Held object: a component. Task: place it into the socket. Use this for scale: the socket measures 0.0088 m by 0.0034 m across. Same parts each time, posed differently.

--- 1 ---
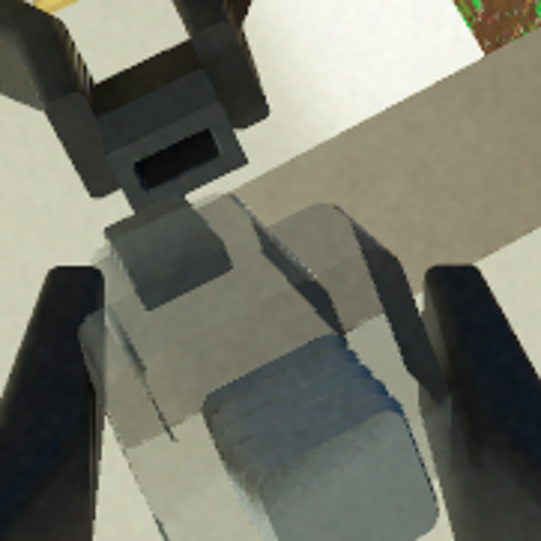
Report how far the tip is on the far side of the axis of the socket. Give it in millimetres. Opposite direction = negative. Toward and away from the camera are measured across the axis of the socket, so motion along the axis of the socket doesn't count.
0.5

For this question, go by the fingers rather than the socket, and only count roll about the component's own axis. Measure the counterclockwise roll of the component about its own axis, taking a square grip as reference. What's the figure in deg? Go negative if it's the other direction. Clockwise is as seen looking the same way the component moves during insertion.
22

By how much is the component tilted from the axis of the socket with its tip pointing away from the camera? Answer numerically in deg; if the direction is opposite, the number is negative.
1

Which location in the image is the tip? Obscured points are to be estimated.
(146, 223)

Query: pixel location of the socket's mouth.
(177, 159)

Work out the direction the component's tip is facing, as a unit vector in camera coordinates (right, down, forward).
[-0.28, -0.16, 0.94]

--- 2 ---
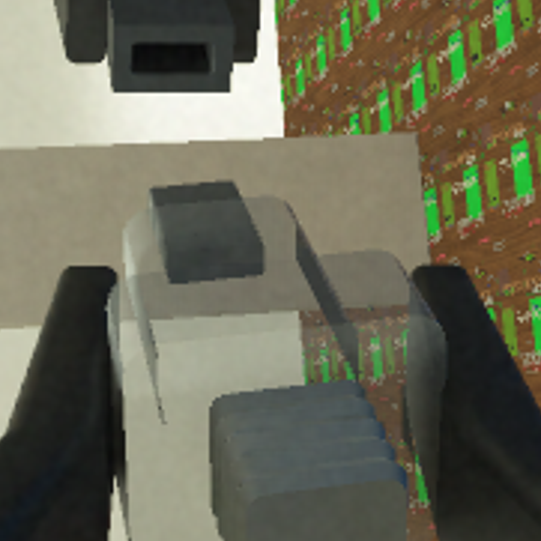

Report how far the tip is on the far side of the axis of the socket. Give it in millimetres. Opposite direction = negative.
6.1

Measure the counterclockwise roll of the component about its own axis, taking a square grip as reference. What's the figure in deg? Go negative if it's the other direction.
2

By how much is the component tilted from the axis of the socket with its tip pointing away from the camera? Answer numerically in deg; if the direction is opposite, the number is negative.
0

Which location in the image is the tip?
(191, 198)

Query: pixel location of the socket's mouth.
(173, 59)

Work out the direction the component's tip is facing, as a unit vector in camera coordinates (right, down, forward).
[-0.18, -0.27, 0.95]

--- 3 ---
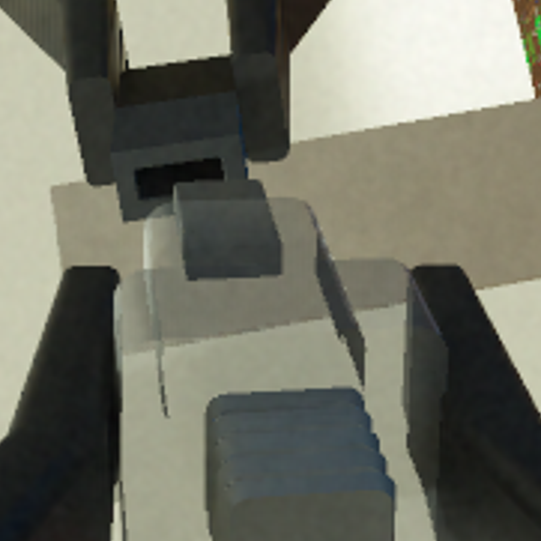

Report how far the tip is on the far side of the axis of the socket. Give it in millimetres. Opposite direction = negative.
-1.4

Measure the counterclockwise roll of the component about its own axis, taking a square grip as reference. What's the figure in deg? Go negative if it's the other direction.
0

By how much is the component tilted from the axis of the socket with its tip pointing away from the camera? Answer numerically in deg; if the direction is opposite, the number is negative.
0

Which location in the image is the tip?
(217, 194)

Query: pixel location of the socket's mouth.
(180, 179)

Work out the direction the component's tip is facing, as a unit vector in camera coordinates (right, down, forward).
[-0.11, -0.28, 0.95]

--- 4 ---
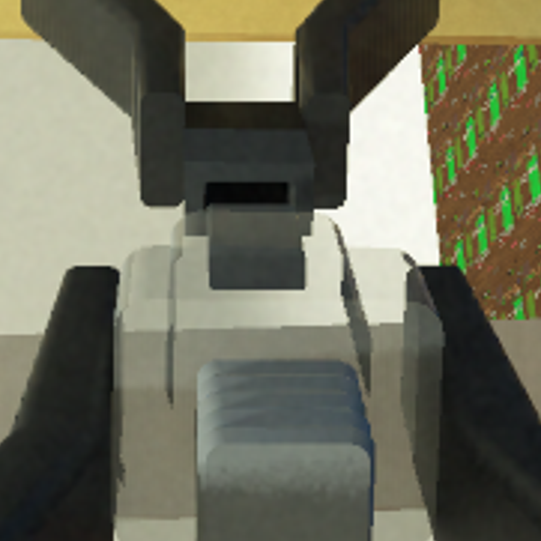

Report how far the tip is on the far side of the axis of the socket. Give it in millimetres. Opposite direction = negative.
0.0

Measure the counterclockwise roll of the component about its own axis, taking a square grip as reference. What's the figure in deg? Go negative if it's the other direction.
-1

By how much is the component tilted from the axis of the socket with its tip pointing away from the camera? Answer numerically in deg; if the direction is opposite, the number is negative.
0

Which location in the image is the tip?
(251, 219)

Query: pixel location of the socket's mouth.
(248, 199)

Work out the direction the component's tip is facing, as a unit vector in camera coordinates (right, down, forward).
[-0.02, -0.18, 0.98]
